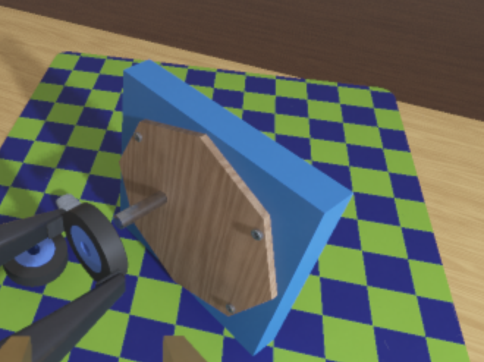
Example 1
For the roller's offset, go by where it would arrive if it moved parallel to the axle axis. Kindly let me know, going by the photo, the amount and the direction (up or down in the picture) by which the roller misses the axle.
Down, 4.2 mm
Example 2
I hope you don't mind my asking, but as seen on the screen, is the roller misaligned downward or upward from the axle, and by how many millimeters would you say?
Downward, 4.2 mm
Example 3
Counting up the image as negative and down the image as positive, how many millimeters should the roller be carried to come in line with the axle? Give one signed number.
-4.2 mm
